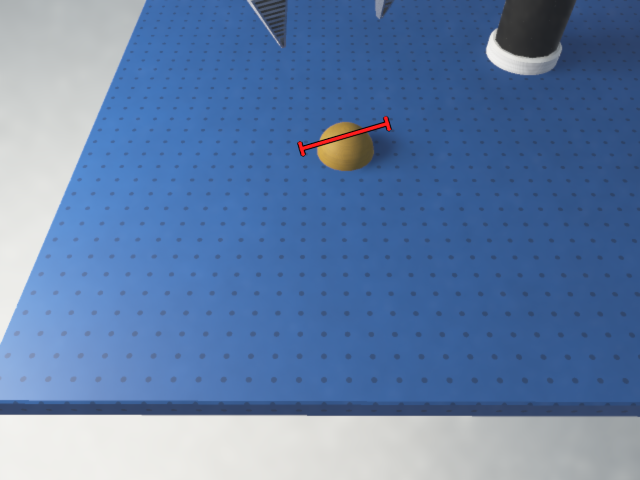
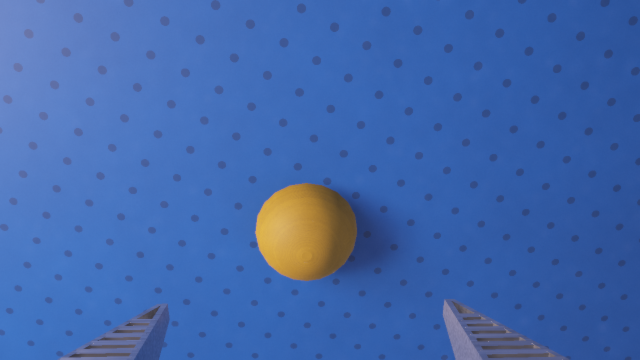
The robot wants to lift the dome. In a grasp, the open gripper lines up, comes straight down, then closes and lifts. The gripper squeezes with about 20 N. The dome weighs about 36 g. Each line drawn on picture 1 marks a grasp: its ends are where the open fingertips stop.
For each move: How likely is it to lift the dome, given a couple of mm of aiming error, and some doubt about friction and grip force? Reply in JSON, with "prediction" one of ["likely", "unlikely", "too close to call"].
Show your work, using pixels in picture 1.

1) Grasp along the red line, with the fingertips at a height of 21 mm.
Open fingertips: (301, 148) and (387, 123)
Way in: clear.
The fingers overlap it by 9 mm from their tips.
They meet a corner or a slope.
That's too steep for friction to hold.
Answer: {"prediction": "unlikely"}
